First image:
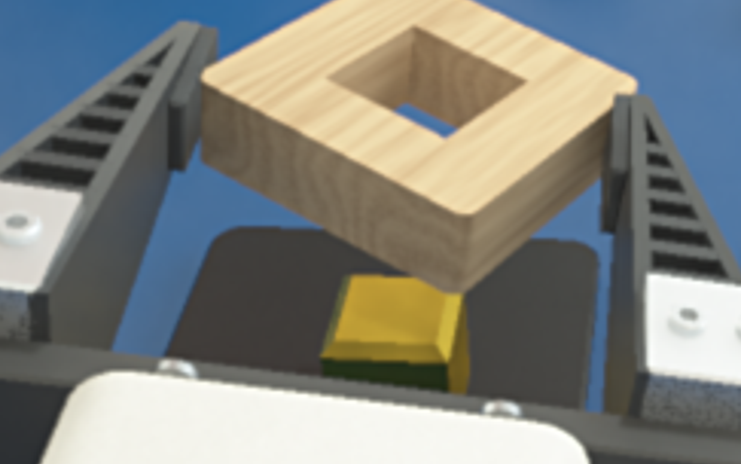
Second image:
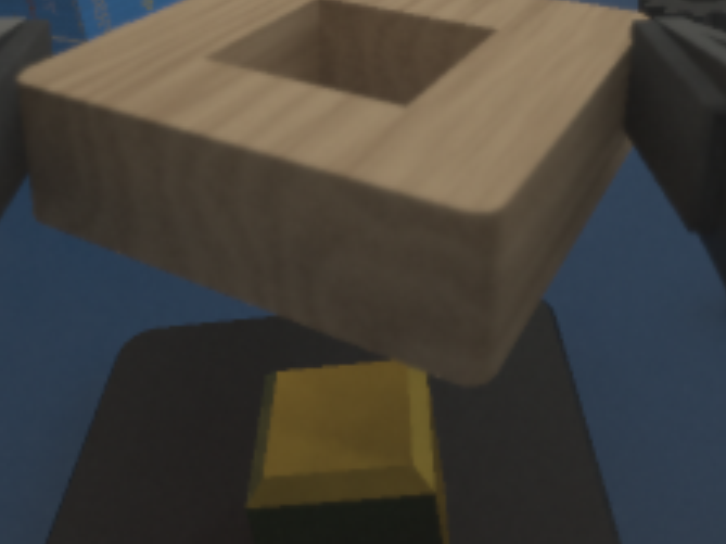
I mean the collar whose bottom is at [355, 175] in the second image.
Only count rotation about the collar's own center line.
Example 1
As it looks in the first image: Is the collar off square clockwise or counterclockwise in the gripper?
Clockwise
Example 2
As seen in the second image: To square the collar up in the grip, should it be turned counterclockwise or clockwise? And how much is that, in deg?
30 degrees counterclockwise
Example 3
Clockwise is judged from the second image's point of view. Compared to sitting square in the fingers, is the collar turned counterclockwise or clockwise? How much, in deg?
30 degrees clockwise
